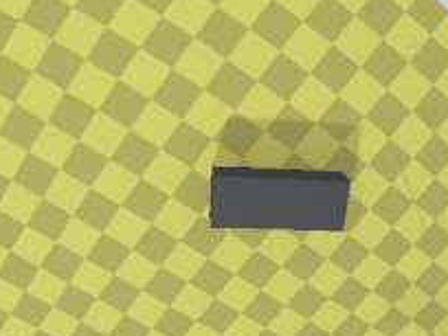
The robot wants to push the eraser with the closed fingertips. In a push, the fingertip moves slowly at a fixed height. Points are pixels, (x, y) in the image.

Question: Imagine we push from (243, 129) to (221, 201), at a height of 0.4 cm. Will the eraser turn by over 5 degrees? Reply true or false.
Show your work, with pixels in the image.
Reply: In the image, it goes mostly down.
The center of mass is at (278, 198).
The push's line passes left of the center of mass.
Pushing down, left of the center of mass, turns it counterclockwise.
Answer: true
